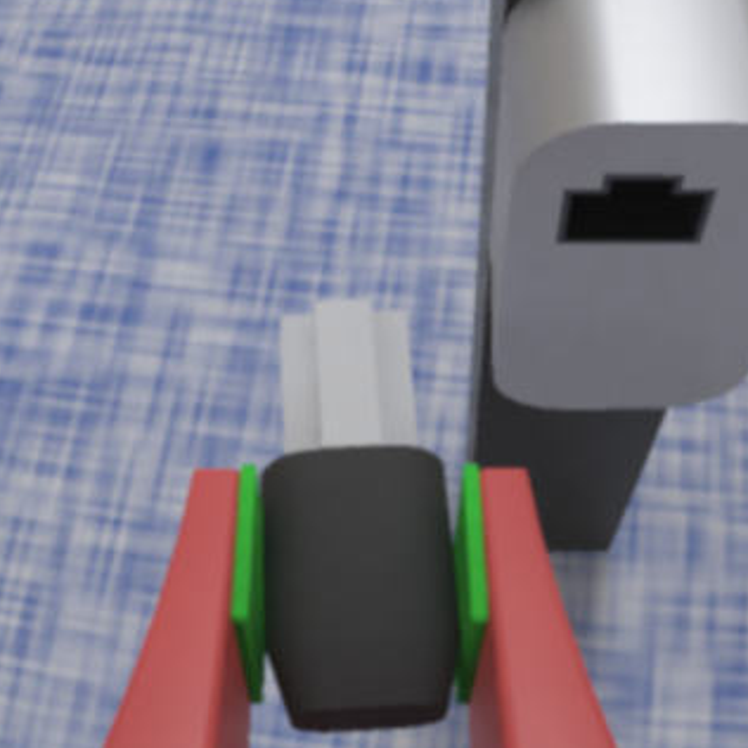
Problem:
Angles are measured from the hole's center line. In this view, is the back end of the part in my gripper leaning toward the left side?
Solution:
No
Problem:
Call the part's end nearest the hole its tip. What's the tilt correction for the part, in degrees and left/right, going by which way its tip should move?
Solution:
6° right
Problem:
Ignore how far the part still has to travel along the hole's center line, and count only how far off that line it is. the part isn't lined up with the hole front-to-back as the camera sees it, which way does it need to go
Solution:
forward, toward the camera
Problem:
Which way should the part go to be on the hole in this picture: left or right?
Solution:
right
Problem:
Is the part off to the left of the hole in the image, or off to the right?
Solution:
It's off to the left.
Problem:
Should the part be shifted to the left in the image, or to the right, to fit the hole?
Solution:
It should be shifted to the right.
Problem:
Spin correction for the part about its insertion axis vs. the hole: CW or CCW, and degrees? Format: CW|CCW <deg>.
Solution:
CCW 3
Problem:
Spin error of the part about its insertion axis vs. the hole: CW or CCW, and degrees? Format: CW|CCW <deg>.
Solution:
CW 3
